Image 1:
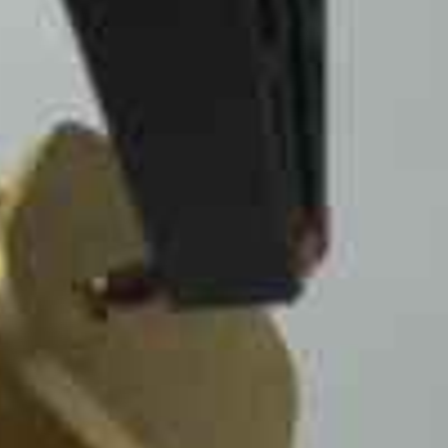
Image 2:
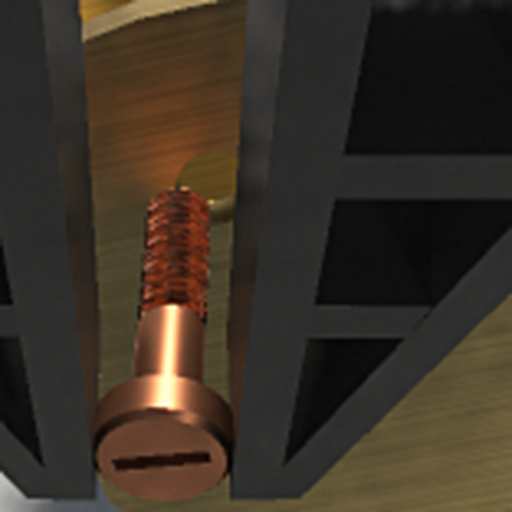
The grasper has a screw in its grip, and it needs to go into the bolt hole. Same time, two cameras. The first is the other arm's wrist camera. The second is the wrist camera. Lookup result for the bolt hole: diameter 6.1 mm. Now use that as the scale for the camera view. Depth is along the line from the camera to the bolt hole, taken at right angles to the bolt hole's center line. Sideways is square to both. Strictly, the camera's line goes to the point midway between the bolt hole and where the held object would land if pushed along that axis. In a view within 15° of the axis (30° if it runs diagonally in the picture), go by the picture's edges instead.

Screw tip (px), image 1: (109, 293)
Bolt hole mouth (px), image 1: (92, 301)
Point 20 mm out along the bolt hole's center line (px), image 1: (222, 208)
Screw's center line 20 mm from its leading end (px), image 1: (265, 245)
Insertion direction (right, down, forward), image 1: [-0.79, 0.50, 0.36]
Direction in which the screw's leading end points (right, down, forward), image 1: [-0.91, 0.24, 0.34]
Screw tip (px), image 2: (179, 211)
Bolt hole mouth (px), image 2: (214, 188)
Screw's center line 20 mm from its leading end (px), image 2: (165, 410)
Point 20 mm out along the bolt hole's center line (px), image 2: (222, 314)
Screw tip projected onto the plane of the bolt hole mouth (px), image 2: (179, 190)
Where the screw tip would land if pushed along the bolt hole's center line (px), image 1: (85, 310)

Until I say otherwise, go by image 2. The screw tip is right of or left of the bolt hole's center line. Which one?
Left

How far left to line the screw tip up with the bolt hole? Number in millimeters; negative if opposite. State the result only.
-2.7

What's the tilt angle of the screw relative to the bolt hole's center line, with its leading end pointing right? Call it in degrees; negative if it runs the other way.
4

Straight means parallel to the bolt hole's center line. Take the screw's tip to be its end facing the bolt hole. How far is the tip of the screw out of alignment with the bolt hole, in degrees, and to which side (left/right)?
4 degrees, right

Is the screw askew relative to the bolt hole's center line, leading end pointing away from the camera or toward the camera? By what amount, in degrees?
Toward, 16°

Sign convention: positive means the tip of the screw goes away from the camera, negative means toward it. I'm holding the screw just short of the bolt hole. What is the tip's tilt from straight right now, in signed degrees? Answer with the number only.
-16
